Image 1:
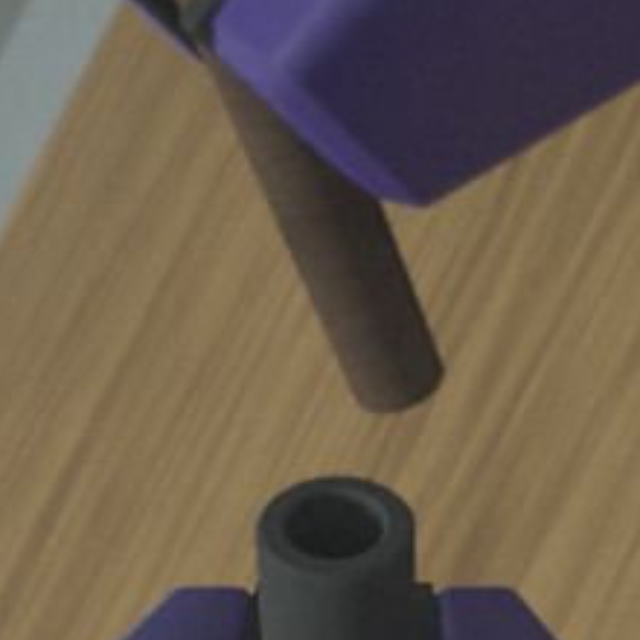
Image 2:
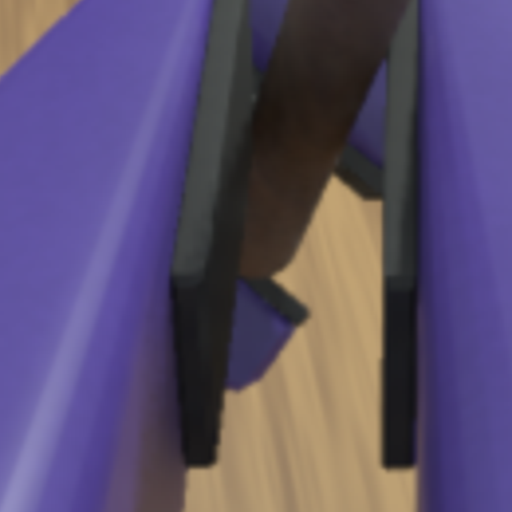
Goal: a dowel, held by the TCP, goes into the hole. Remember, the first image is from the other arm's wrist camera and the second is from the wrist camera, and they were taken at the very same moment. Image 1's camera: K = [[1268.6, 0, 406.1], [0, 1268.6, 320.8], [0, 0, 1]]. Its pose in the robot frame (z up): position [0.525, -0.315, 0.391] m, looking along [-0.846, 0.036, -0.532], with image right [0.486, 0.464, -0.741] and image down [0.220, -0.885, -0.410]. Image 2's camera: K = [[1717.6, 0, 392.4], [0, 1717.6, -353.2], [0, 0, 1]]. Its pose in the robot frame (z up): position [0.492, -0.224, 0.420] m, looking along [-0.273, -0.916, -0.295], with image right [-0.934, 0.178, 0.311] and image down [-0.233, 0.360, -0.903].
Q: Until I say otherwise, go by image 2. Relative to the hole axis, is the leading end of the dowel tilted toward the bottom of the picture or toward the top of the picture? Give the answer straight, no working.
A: Down
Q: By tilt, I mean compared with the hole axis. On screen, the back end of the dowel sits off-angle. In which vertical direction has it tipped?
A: Up
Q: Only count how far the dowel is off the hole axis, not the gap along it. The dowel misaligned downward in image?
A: Yes
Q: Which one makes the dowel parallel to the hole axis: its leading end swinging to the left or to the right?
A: Right
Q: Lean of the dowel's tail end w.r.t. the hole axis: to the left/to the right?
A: Right
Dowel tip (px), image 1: (398, 381)
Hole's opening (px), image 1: (335, 522)
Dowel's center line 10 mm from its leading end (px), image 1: (344, 248)
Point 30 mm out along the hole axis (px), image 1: (323, 55)
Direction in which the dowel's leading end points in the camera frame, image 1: [0.30, 0.76, 0.57]
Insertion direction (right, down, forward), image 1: [-0.01, 0.85, 0.53]
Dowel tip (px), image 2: (257, 234)
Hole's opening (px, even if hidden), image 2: (257, 166)
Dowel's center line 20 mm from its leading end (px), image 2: (305, 110)
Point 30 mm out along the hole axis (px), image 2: (258, 123)
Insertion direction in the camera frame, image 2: [-0.08, 0.36, 0.93]
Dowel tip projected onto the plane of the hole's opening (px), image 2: (256, 238)
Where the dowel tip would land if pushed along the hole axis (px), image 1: (397, 490)
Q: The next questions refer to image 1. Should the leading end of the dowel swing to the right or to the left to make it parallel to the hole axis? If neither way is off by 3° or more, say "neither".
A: Left
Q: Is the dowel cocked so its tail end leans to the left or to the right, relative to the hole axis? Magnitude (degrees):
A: 18° left
